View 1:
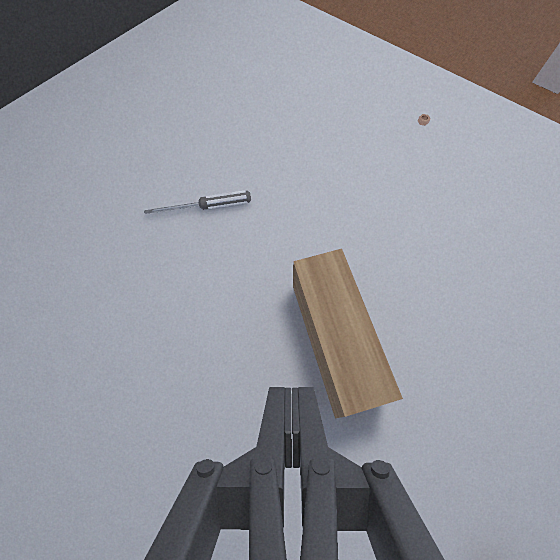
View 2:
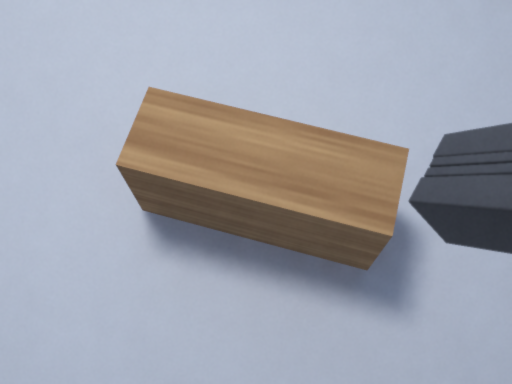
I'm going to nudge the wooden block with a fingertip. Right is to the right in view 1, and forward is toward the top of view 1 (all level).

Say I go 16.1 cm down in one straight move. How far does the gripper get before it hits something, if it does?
All the way
